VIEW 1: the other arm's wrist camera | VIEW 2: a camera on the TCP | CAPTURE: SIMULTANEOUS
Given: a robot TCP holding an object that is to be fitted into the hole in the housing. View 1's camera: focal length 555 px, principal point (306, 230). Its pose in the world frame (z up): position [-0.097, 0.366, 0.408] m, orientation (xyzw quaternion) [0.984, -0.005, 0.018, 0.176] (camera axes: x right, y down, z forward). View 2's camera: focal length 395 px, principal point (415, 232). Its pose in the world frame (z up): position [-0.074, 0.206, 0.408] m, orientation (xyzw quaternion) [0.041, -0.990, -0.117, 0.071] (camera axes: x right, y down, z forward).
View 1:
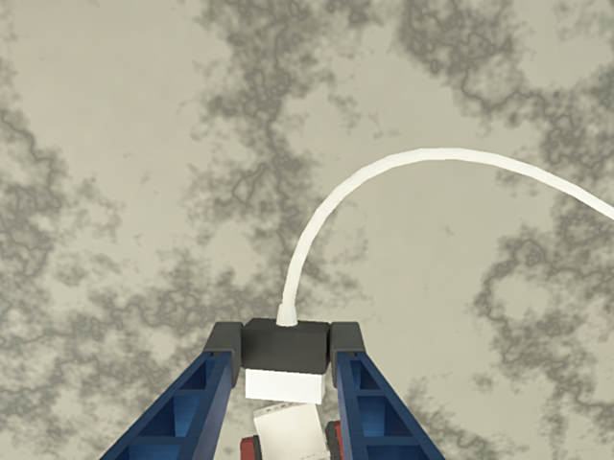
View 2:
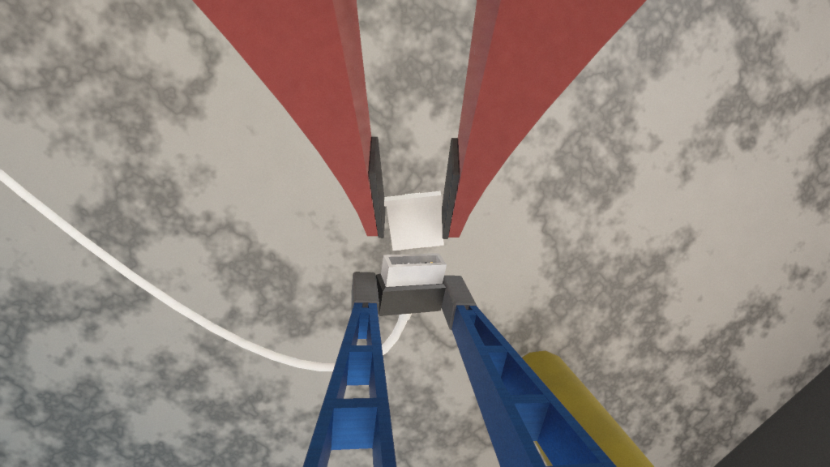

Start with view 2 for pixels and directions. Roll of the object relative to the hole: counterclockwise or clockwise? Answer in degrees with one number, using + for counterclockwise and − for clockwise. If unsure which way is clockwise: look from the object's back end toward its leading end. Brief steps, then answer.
Across its leading end, its midline runs from (393, 248) to (443, 243)
Matched to the hole, that would run from (394, 251) to (441, 240)
So it's rolled about 17° clockwise
=> -17

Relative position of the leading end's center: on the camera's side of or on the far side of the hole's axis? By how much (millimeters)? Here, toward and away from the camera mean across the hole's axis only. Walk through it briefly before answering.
View 2: leading end at (418, 245), hole at (415, 259)
View 1: leading end at (283, 406), hole at (285, 395)
Let g be the gap along the axis, d the offset away from view 2's camera, and s the offset to the right in view 2
s ≈ 0.1 mm
In view 2 it looks 5.8 mm out along the axis: 0.85 g + 0.52 d = 5.8
In view 1 it looks 3.3 mm out along the axis: 0.93 g - 0.36 d + 0.08 s = 3.3
Solving: g = 4.8 mm, d = 3.3 mm
=> far side, 3.3 mm

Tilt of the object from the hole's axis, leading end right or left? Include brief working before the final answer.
Leading end at (418, 245)
20 mm back along its center line: (412, 198)
If it were straight, that would be at (426, 201)
The difference has a component of 14.1 px left
At about 2.6 px/mm, that's 14.1 / 2.6 = 5.4 mm
Its back end leans asin(5.4 / 20) = 16° that way, so its leading end points right
=> right

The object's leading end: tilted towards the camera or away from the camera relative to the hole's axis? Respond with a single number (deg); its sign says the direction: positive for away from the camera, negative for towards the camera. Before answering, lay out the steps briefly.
Leading end at (418, 245)
20 mm back along its center line: (412, 198)
If it were straight, that would be at (426, 201)
The difference has a component of 1.5 px away from the camera
At about 1.02 px/mm, that's 1.5 / 1.02 = 1.5 mm
Its back end leans asin(1.5 / 20) = 4° that way, so its leading end points towards the camera
=> -4
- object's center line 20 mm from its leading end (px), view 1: (297, 457)
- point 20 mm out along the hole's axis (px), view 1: (284, 454)
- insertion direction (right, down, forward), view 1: [0.02, -1.00, -0.09]
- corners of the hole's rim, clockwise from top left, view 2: (388, 256), (436, 255), (441, 262), (391, 264)
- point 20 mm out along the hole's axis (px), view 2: (423, 215)
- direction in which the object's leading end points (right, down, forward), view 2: [0.11, 0.92, 0.38]
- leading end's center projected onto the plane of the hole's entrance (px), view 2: (416, 255)
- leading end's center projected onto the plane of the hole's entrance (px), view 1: (283, 391)
